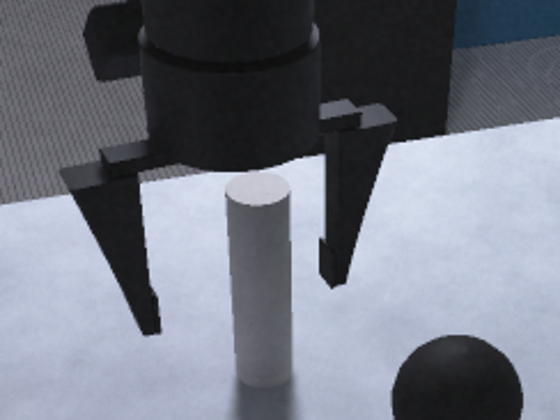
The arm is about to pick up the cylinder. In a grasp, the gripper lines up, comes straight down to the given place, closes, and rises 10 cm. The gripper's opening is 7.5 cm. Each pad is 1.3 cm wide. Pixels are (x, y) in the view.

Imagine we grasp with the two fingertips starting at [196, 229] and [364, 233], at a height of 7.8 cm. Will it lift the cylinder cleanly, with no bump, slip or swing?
Yes
